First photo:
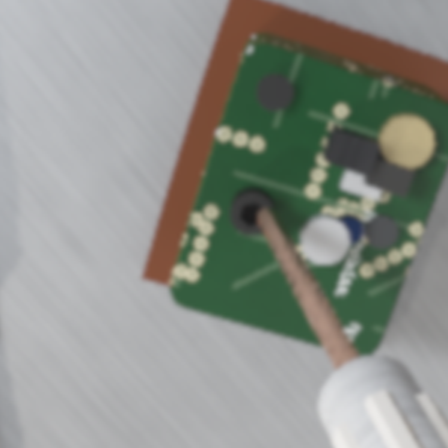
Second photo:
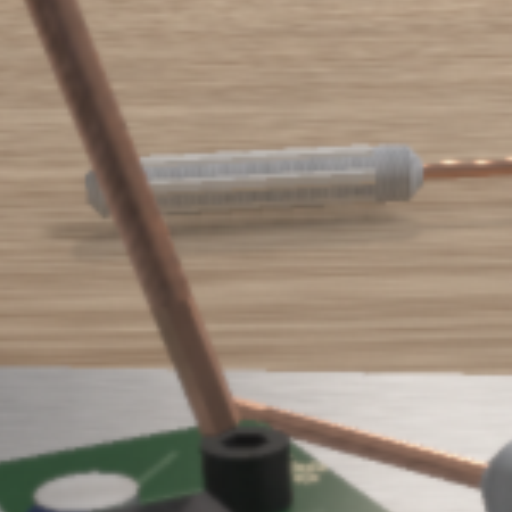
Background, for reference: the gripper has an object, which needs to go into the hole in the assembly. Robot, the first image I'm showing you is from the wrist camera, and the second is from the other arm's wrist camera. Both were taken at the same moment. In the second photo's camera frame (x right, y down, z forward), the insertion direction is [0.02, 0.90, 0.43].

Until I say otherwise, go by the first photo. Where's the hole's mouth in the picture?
[252, 214]
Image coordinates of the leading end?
[266, 216]
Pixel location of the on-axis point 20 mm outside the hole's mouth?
[250, 251]
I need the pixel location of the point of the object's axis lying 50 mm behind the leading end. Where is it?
[373, 408]
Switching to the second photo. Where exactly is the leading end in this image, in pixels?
[222, 428]
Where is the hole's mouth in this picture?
[244, 441]
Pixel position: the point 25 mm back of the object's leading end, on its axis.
[85, 88]
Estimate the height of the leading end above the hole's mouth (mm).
1.6 mm
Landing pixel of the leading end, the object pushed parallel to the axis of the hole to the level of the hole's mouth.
[223, 449]
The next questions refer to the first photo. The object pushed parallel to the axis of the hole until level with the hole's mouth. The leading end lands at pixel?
[266, 213]
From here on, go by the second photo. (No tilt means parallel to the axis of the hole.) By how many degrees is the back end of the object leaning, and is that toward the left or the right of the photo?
16.9°, toward the left.
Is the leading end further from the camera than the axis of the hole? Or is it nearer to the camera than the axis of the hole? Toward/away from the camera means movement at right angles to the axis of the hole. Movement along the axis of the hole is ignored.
Nearer
